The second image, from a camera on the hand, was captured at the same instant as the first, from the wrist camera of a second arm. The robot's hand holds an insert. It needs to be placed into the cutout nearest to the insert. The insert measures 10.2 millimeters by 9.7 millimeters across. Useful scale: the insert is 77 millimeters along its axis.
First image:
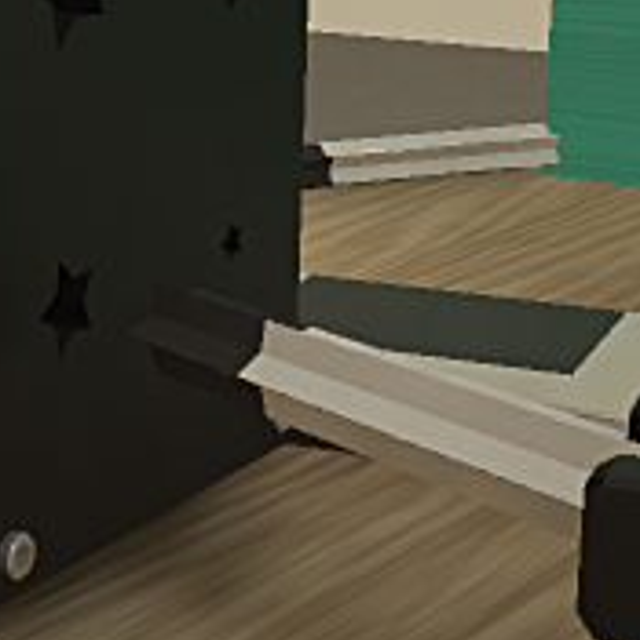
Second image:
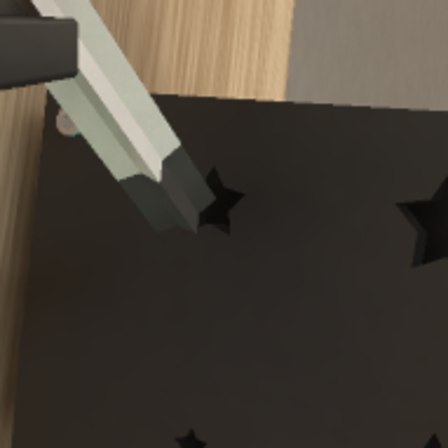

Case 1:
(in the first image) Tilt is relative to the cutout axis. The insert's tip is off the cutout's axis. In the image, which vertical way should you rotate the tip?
Down
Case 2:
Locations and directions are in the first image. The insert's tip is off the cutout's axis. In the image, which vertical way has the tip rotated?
Up
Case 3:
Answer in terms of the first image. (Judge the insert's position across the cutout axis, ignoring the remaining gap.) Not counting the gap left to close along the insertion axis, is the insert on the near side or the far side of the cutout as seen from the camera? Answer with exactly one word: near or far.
far
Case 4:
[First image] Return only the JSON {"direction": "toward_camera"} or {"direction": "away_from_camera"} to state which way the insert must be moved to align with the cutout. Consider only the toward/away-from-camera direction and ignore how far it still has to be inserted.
{"direction": "toward_camera"}
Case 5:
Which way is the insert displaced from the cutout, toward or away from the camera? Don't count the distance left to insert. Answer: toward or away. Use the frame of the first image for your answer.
away
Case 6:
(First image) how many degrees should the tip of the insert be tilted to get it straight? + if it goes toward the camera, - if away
+22°
